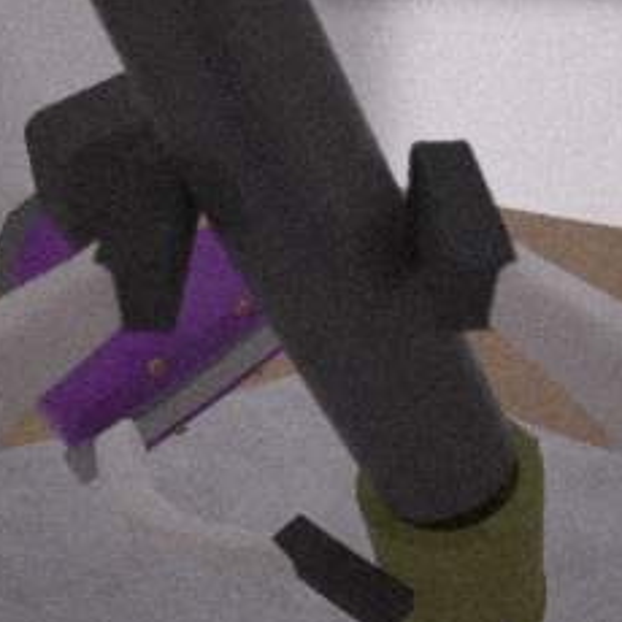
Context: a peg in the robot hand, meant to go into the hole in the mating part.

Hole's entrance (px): (448, 474)
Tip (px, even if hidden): (447, 467)
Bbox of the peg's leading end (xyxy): [388, 422, 509, 518]
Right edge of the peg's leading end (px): (508, 446)
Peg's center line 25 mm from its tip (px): (405, 391)
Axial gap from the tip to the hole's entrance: 6 mm
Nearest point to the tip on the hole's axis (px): (446, 457)
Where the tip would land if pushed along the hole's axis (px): (450, 484)
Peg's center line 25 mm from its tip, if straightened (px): (435, 391)
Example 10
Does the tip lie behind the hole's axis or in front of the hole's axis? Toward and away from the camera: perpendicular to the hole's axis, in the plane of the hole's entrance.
In front
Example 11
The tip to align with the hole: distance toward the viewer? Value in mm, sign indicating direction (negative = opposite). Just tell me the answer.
-3
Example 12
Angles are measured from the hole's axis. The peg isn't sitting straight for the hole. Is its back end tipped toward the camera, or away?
Away
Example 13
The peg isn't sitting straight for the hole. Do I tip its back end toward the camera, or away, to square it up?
Toward
